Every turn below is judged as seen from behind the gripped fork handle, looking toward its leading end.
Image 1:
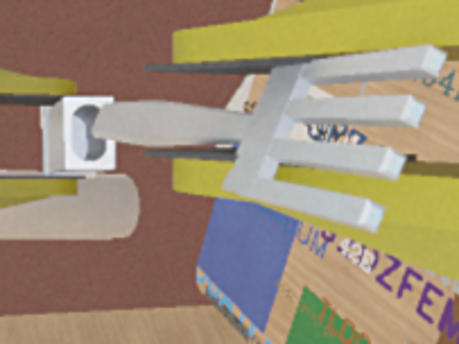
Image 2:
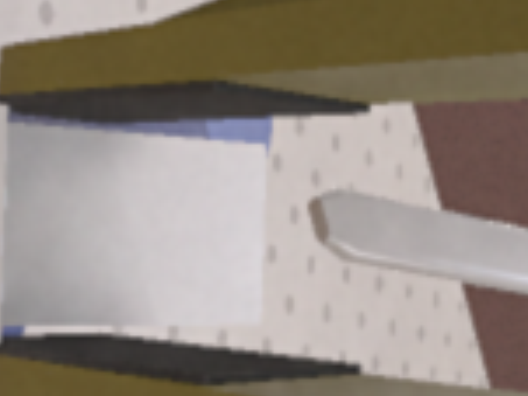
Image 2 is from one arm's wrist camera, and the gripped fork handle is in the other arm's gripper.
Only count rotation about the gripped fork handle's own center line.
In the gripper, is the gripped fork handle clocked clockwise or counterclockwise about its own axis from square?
Clockwise
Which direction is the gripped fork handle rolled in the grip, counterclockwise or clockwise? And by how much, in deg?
25° clockwise
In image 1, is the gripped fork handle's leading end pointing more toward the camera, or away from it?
Away
